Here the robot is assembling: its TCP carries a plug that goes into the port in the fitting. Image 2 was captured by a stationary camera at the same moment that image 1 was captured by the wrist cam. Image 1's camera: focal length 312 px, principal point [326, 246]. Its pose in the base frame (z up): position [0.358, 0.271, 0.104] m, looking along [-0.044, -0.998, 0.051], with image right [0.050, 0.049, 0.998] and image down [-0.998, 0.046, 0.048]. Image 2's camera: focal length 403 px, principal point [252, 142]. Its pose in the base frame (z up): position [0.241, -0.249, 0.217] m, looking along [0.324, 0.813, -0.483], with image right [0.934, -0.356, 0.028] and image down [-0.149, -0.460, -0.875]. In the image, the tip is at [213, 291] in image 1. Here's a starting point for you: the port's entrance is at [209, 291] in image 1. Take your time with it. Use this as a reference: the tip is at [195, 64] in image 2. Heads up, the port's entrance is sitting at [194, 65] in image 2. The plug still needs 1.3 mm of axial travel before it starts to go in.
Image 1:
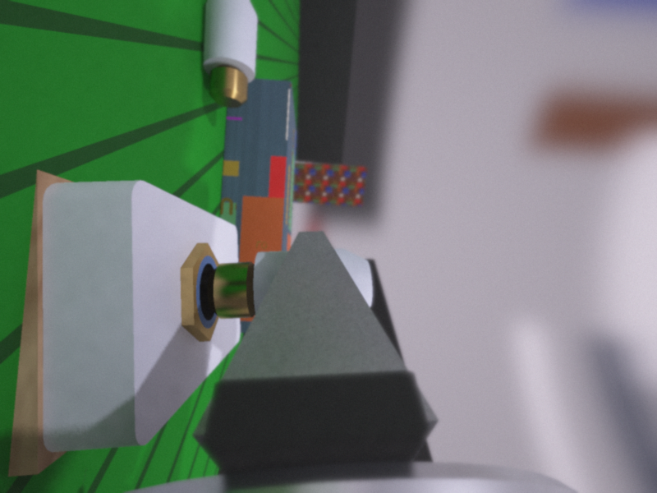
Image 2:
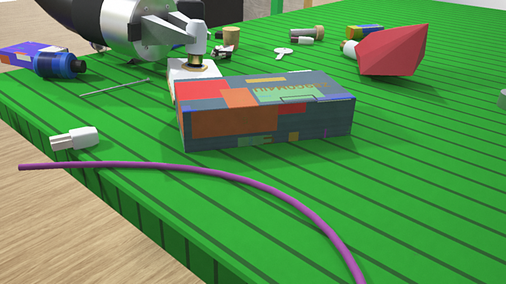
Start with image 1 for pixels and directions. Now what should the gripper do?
It's lined up and straight, so guide it straight in.

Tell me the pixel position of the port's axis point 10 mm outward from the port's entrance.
[242, 289]

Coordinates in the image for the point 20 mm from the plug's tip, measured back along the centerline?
[280, 287]

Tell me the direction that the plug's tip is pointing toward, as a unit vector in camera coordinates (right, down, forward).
[-1.00, 0.04, -0.05]

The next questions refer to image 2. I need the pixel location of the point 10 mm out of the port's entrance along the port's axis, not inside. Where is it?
[195, 56]

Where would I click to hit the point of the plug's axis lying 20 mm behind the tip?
[195, 46]

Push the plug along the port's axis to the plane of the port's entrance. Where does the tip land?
[194, 65]

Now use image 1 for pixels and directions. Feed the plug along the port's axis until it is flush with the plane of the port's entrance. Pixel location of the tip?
[209, 291]
